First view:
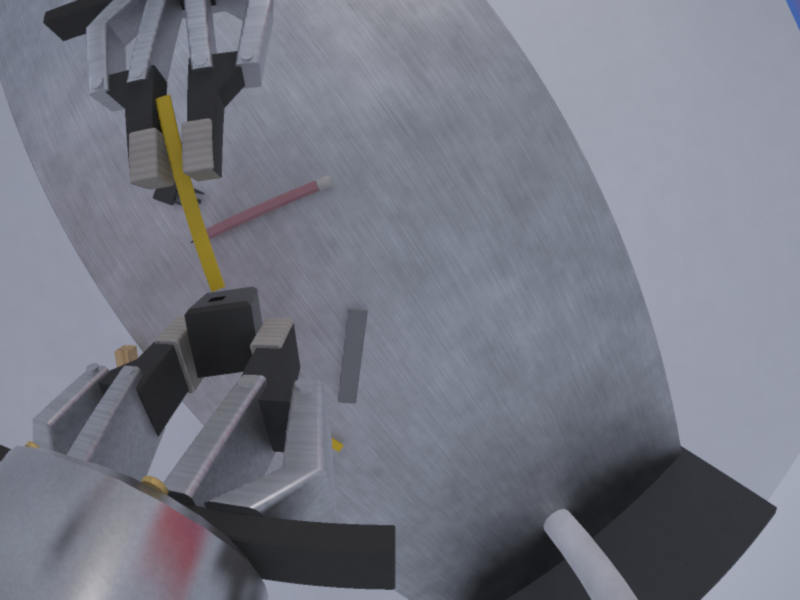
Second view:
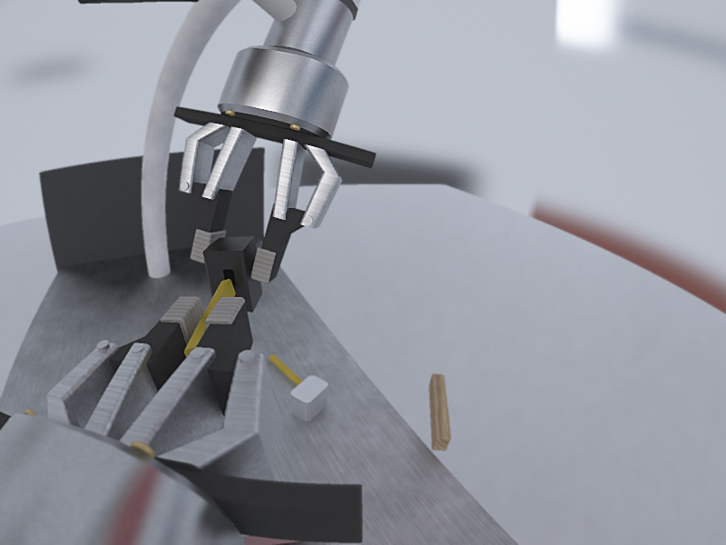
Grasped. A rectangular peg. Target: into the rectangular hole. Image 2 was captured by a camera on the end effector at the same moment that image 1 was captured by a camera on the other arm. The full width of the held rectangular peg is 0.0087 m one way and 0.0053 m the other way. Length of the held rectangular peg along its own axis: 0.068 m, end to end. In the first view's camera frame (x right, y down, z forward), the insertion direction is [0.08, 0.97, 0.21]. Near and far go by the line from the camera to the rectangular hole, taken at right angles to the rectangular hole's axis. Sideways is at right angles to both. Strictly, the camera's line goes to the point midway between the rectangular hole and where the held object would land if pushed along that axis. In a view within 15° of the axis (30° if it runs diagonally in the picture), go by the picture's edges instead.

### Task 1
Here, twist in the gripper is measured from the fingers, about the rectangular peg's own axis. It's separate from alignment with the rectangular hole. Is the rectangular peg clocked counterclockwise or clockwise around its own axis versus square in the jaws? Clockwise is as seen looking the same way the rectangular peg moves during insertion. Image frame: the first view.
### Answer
counterclockwise
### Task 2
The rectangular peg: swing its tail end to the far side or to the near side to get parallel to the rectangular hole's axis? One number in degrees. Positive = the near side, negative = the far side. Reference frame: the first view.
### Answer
-5
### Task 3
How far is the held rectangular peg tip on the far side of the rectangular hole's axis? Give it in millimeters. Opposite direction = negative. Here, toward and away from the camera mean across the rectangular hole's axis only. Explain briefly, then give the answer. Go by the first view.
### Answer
The first view: tip at (217, 287), rectangular hole at (217, 298)
The second view: tip at (228, 288), rectangular hole at (229, 277)
Let g be the gap along the axis, d the offset away from the first view's camera, and s the offset to the right in the first view
s ≈ 0.9 mm
In the first view it looks 4.0 mm out along the axis: 0.99 g + 0.14 d = 4.0
In the second view it looks 2.6 mm across the axis (right is positive): 0.8 d - 0.6 s = 2.6
Solving: g = 3.5 mm, d = 3.9 mm
Answer: +3.9
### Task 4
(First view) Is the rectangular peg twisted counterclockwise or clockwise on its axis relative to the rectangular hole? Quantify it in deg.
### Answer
counterclockwise, 11°
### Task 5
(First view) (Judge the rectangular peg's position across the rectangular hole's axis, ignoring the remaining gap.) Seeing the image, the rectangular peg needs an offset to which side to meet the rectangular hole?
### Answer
The left
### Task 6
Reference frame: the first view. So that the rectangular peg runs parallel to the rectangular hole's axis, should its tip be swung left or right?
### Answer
left
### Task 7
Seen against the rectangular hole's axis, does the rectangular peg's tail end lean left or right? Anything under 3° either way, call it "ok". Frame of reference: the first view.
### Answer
left
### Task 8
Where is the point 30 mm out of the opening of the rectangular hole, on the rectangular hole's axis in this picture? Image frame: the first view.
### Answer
(206, 210)
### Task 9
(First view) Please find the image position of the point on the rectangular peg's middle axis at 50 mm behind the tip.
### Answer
(175, 149)
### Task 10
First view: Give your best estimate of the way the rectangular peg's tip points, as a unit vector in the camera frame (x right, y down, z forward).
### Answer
[0.22, 0.90, 0.37]
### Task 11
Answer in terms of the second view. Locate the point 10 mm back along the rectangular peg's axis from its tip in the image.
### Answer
(224, 295)
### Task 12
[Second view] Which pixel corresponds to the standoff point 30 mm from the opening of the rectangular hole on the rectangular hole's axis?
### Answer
(207, 308)
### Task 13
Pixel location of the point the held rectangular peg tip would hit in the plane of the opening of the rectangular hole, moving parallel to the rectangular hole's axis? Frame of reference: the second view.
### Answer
(230, 284)
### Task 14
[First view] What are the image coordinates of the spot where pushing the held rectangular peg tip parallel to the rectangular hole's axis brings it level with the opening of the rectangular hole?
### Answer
(219, 296)
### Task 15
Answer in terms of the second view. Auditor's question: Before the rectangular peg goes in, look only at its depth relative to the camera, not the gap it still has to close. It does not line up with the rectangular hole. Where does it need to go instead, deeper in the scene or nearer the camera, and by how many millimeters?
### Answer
Nearer the camera, 3.1 mm
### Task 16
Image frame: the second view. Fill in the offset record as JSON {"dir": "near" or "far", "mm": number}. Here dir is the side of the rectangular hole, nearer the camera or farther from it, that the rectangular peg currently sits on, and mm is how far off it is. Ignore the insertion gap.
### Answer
{"dir": "far", "mm": 3.1}
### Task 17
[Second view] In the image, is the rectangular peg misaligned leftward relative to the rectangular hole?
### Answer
No
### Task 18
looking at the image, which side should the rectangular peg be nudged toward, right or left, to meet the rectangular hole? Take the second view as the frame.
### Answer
left
